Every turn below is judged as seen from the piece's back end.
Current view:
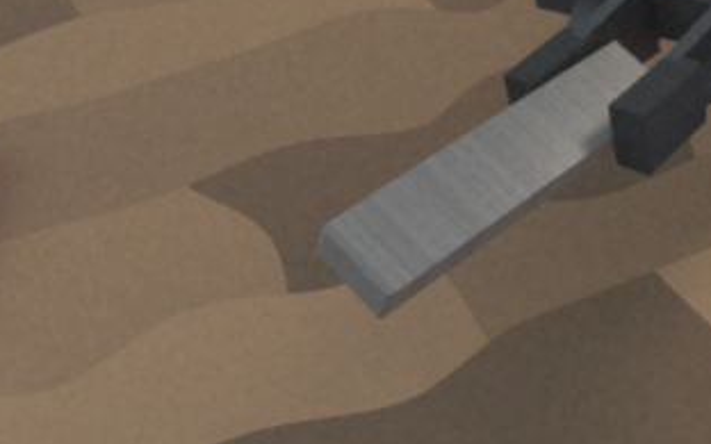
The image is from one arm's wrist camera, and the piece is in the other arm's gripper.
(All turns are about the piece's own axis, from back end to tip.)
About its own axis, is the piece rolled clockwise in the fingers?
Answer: no
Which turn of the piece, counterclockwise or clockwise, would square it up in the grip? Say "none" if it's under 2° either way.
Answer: clockwise
